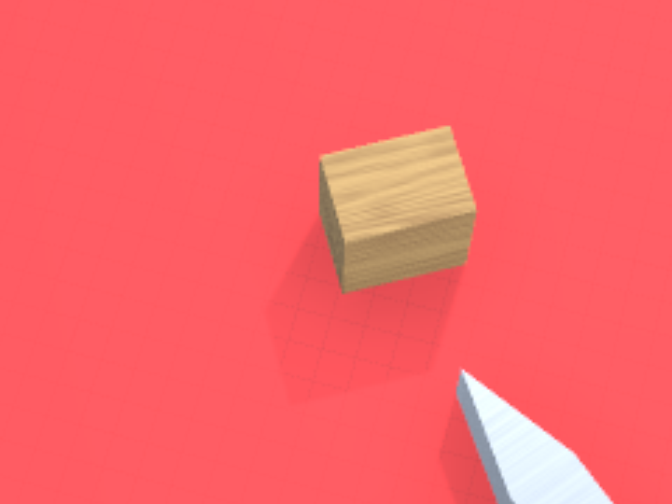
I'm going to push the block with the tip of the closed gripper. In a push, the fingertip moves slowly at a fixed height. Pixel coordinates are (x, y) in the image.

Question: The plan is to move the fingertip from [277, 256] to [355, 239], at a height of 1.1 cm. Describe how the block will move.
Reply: It slides along with almost no turn.
